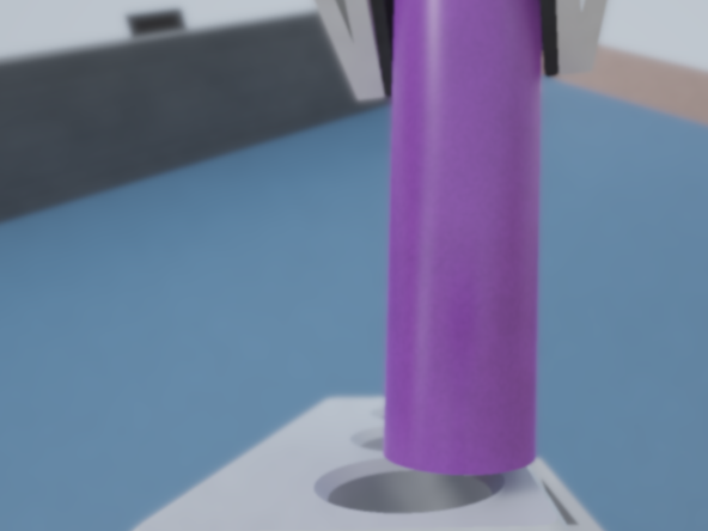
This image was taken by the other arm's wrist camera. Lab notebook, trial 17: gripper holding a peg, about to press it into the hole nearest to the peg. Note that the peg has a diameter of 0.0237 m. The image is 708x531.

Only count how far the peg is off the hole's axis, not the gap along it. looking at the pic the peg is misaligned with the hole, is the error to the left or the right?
to the right

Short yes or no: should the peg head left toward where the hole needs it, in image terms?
Yes

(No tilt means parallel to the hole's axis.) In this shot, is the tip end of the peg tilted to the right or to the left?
It's tilted to the left.

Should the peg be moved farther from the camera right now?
No
